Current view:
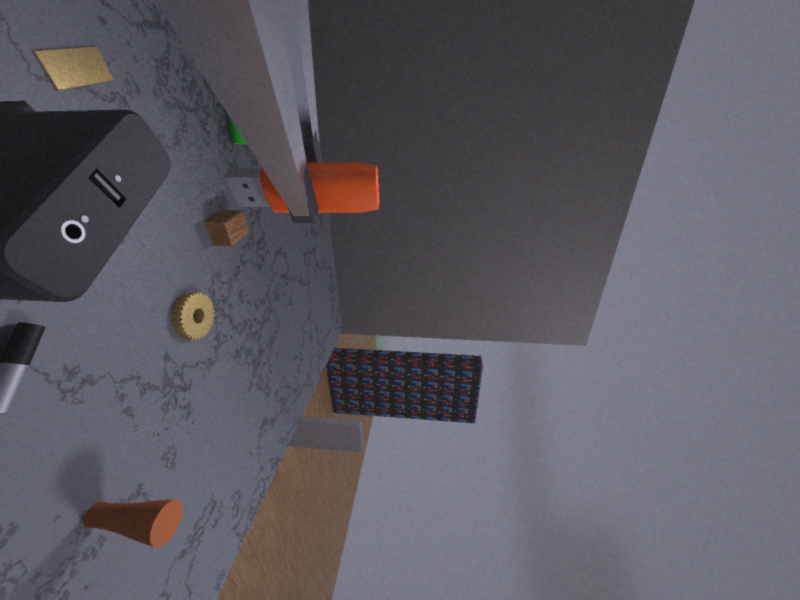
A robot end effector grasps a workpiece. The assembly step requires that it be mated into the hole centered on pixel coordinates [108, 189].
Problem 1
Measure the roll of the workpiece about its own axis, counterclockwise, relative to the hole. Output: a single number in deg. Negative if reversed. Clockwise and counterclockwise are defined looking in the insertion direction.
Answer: -2

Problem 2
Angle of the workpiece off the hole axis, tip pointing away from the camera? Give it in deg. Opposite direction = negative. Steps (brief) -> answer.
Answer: Tip at [233, 188]
30 mm back along its center line: [323, 188]
If it were straight, that would be at [320, 188]
The difference has a component of 3.3 px away from the camera
At about 1.01 px/mm, that's 3.3 / 1.01 = 3.3 mm
Its rear end leans asin(3.3 / 30) = 6° that way, so its tip points toward the camera
Answer: -6

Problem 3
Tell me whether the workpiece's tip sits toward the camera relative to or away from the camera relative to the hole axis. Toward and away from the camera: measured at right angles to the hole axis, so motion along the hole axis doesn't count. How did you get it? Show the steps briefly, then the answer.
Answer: Tip at [233, 188], hole at [108, 189]
Gap along the axis ≈ 38.9 mm
Pushed straight in, it lands at [126, 188]
Its miss has a component of 18.5 px away from the camera
Scale that way ≈ 2.74 px/mm
Offset = 18.5 / 2.74 = 6.8 mm
Answer: Away

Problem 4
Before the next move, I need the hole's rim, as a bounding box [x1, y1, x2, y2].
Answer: [87, 167, 127, 208]

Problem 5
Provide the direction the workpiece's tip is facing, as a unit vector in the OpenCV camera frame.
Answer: [-1.00, 0.00, 0.00]

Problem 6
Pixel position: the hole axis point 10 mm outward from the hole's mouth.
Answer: [136, 189]
